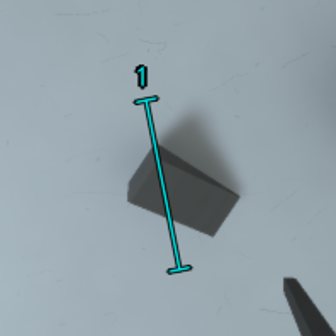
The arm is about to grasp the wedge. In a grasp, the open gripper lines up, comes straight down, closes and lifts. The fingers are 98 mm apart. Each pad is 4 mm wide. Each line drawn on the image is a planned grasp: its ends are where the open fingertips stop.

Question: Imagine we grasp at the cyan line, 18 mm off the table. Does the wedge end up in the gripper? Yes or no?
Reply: No
